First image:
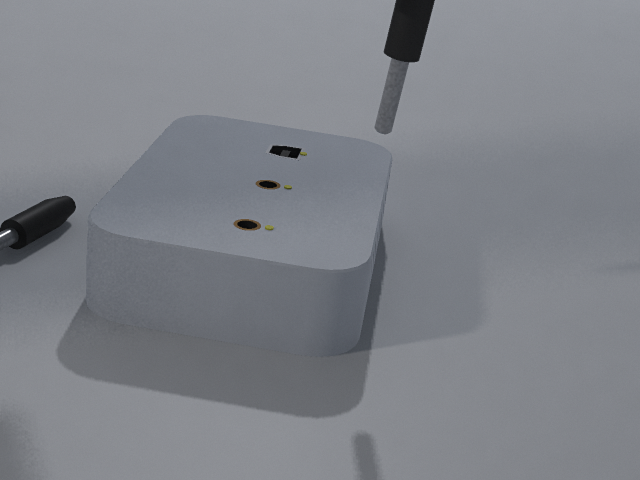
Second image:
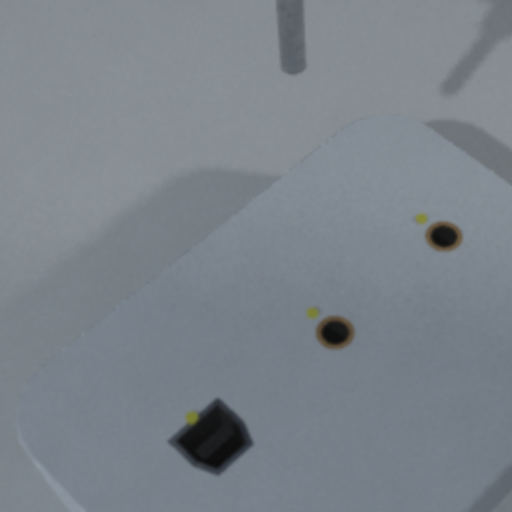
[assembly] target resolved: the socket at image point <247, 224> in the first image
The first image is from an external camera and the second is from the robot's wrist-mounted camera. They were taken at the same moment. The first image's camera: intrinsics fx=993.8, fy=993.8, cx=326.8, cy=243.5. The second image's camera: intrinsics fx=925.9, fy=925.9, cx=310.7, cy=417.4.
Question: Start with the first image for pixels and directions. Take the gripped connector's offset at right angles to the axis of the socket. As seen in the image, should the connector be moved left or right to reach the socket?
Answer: Left
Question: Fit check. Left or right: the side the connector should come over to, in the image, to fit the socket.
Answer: Left
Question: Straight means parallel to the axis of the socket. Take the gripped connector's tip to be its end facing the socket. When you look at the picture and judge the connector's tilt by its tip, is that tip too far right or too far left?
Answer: The tip is too far left.
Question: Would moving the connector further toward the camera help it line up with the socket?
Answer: Yes
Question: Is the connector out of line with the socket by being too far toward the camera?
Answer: No
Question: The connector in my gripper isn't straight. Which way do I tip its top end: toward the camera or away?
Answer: Away from the camera.
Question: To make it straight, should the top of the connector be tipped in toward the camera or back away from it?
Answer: It should be tipped 4.2 degrees back away from the camera.
